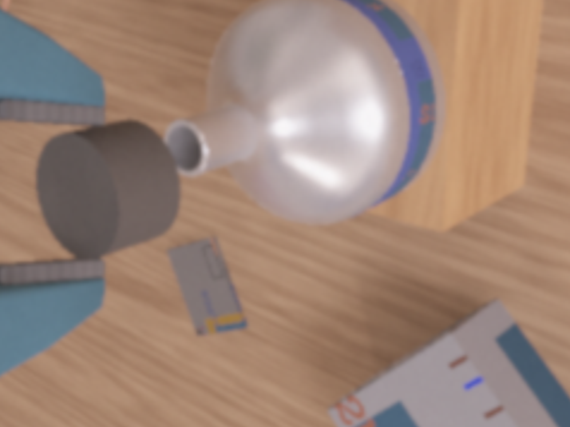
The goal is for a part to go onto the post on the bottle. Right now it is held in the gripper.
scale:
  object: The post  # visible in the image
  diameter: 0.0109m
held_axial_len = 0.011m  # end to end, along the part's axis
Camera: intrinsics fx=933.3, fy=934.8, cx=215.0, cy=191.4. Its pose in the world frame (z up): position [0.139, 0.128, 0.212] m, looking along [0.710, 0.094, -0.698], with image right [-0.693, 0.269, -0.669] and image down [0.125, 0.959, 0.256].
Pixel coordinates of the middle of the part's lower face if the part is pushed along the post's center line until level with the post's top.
(289, 128)

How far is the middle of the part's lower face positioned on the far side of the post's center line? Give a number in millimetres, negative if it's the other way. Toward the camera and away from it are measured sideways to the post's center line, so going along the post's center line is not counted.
-25.7

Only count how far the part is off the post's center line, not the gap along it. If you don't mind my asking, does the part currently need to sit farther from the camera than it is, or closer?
farther

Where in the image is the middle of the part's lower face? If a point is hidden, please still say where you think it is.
(138, 179)

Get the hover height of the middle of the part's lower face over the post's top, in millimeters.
34.5 mm

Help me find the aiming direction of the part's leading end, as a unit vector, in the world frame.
[0.00, 0.04, -1.00]

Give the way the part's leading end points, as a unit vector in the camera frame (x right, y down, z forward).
[0.68, -0.21, 0.70]

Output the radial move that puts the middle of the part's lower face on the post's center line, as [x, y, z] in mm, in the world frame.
[25.8, -0.7, 0.0]

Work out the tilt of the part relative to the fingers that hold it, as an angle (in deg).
12°

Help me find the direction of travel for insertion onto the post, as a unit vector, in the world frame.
[0.00, 0.00, -1.00]

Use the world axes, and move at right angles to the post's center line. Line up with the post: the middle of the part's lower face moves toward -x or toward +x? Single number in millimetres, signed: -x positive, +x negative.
-25.8

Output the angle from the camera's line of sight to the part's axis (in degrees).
50°

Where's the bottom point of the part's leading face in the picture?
(156, 238)

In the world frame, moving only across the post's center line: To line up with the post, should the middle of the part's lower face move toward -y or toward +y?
-y

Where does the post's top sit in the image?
(184, 148)
